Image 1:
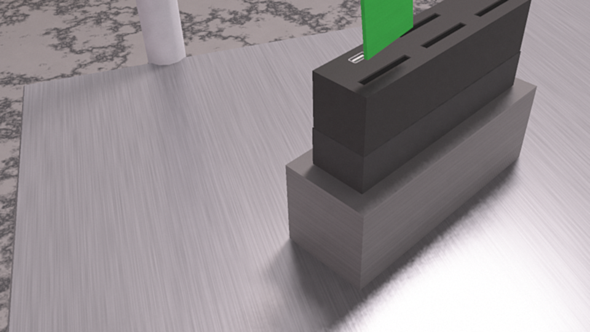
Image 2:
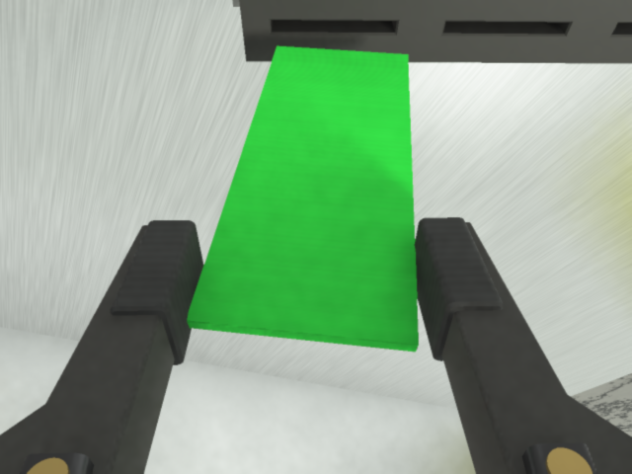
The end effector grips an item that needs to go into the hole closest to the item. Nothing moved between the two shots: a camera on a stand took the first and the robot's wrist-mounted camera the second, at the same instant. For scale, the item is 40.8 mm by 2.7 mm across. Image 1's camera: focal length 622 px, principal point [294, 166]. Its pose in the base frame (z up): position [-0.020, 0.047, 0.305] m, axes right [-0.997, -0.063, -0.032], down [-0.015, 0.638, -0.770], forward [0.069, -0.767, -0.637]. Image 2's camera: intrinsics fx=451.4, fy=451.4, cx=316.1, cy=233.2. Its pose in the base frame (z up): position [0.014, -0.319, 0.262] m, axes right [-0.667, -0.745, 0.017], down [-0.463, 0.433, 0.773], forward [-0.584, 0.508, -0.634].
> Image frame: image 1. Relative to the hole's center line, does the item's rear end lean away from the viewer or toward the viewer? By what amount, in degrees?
toward, 5.6°
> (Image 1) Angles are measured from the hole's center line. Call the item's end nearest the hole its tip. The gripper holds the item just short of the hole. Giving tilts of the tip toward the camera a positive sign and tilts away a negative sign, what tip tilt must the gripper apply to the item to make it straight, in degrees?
+5.6°
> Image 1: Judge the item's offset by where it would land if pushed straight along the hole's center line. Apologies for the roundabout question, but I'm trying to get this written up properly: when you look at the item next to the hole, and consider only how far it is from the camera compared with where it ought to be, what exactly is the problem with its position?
It's too far from the camera
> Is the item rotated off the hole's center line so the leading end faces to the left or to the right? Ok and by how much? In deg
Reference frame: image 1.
right, 4.7°
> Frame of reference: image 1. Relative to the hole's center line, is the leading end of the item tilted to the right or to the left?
right
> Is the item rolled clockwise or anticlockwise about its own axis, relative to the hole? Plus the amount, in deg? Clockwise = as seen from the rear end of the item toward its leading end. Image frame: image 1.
anticlockwise, 0.5°
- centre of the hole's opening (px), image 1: [384, 69]
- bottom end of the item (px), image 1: [388, 42]
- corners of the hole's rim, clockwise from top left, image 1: [358, 81], [404, 55], [410, 57], [363, 84]
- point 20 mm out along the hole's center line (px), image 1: [387, 39]
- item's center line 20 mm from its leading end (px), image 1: [388, 12]
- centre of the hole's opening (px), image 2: [333, 27]
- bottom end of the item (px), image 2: [341, 54]
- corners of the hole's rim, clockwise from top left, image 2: [270, 20], [397, 21], [395, 33], [271, 32]
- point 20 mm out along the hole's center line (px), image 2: [336, 58]
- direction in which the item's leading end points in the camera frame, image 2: [0.11, -0.76, 0.64]
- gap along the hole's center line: 16.9 mm
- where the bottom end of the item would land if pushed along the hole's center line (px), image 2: [339, 27]
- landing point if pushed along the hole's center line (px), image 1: [387, 68]
